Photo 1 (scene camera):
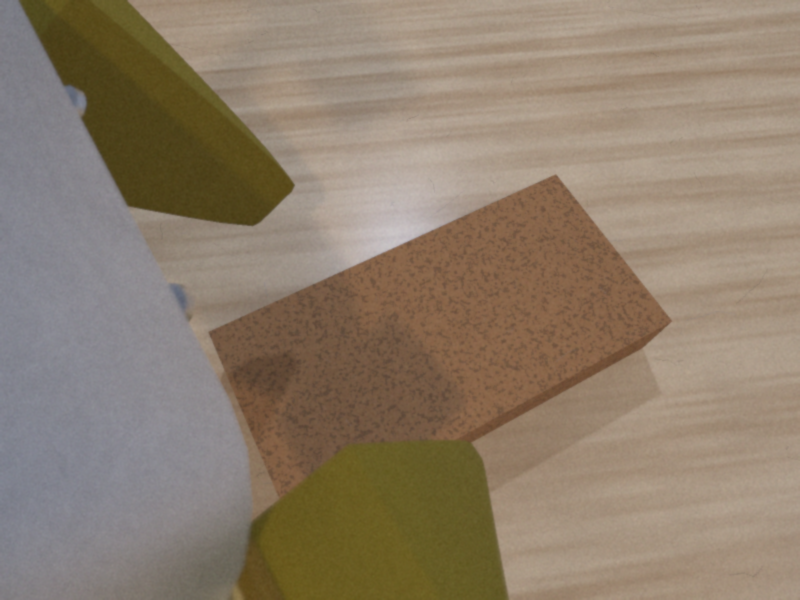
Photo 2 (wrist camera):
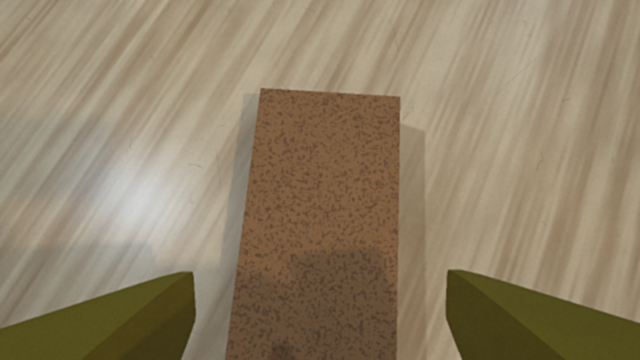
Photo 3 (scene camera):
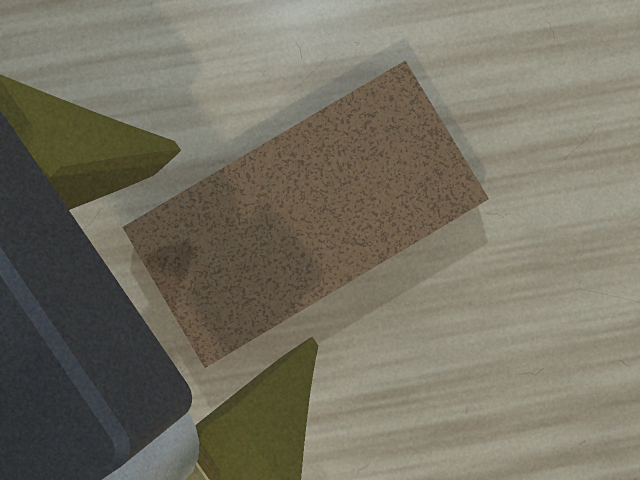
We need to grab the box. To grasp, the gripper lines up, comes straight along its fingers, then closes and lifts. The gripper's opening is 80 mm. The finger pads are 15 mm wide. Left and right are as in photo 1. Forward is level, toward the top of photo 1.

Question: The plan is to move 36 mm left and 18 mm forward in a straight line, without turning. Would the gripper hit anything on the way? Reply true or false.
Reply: false
